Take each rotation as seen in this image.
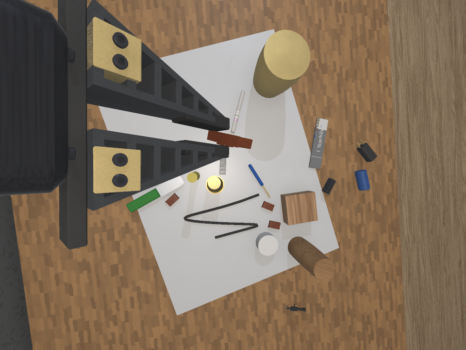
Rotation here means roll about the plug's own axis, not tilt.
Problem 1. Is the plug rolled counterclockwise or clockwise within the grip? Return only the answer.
Clockwise
